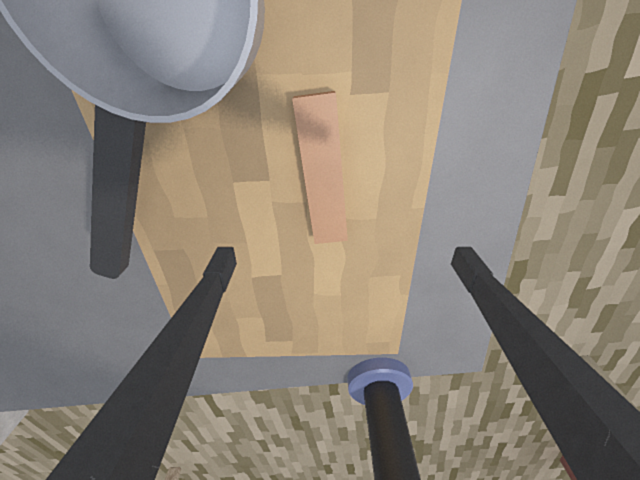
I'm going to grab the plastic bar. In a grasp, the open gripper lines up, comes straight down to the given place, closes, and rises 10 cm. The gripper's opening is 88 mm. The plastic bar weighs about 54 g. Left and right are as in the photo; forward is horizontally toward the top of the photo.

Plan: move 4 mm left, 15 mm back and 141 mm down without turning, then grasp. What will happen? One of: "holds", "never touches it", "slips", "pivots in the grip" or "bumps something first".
holds

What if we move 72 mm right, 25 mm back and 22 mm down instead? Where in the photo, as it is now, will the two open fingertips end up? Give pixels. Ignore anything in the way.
[392, 270] and [562, 270]

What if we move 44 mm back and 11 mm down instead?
[254, 312] and [423, 312]

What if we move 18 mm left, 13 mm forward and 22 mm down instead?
[202, 203] and [399, 204]

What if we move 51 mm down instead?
[258, 202] and [416, 202]

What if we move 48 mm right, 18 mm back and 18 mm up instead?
[356, 320] and [583, 320]

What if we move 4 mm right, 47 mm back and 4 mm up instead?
[256, 339] and [439, 339]

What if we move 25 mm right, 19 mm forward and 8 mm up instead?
[294, 222] and [547, 223]
